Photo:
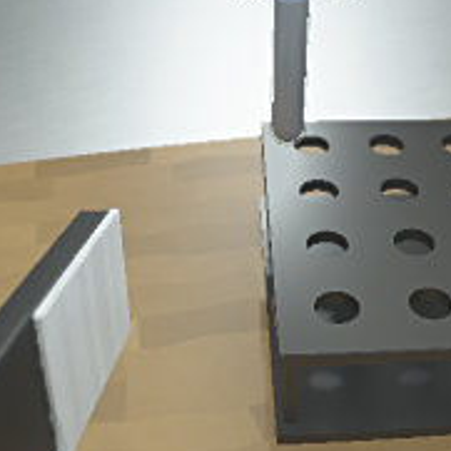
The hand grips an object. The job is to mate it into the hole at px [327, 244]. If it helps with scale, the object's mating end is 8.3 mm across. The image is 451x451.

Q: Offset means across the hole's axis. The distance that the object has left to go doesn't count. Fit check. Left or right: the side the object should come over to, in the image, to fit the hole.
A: Right
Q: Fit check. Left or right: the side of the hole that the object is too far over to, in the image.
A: Left
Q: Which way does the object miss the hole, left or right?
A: left
